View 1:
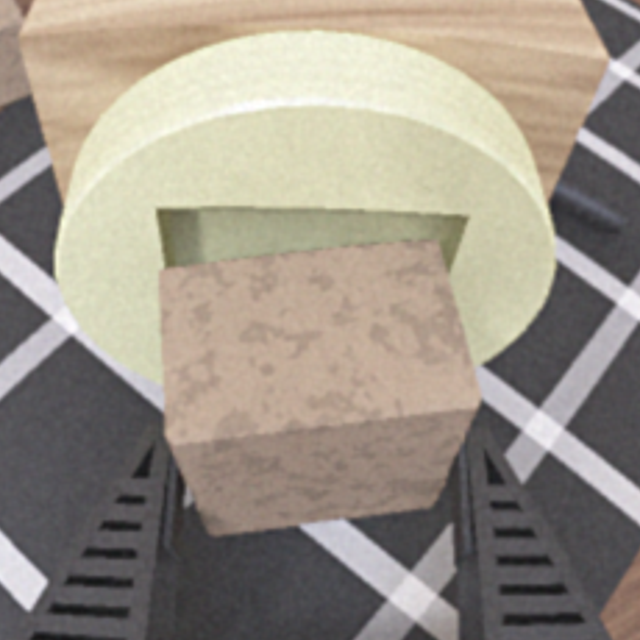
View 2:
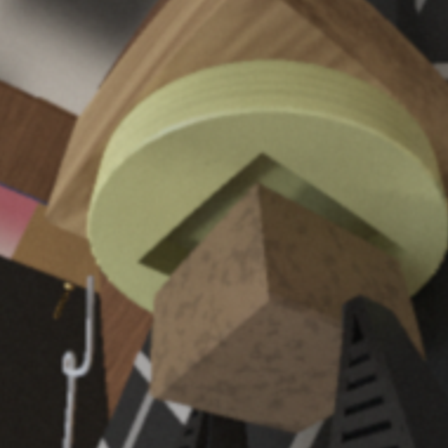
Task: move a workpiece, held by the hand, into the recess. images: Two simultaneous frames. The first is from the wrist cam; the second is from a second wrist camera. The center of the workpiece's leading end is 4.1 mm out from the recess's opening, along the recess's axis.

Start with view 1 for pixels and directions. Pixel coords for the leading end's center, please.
(300, 324)
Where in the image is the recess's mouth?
(305, 300)
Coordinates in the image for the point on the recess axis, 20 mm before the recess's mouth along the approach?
(308, 396)
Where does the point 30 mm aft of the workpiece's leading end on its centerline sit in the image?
(324, 477)
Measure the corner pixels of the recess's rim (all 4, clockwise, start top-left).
(154, 207), (470, 215), (414, 370), (181, 368)
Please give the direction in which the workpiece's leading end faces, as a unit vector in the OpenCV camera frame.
[-0.14, -0.91, 0.38]
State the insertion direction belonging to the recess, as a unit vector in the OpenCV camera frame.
[-0.02, -0.92, 0.39]
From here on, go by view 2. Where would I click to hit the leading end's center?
(275, 273)
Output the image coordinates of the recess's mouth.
(271, 255)
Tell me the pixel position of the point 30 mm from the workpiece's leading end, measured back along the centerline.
(286, 378)
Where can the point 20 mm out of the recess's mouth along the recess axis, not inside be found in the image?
(271, 324)
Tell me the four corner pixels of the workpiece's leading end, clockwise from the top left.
(258, 183), (393, 258), (287, 337), (159, 291)
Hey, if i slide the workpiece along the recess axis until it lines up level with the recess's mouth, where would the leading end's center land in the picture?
(275, 260)
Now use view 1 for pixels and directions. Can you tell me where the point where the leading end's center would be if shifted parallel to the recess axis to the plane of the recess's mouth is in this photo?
(300, 306)
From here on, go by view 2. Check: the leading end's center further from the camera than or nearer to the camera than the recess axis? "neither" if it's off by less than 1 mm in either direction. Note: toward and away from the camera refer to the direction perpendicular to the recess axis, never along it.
Further
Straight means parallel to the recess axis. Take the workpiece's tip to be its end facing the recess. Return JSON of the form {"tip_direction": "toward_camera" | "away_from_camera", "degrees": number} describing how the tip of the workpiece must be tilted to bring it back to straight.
{"tip_direction": "toward_camera", "degrees": 4.8}
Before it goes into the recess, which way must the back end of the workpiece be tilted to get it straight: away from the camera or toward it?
The back end must be tilted 4.8° away from the camera.
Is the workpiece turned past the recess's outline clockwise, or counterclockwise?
counterclockwise
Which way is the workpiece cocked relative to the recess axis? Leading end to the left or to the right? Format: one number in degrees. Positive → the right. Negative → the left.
-4.5
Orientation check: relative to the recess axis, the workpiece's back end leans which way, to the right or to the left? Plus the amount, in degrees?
Right, 4.5 degrees
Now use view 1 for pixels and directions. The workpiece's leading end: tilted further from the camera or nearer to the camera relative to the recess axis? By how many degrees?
Nearer, 0.5 degrees
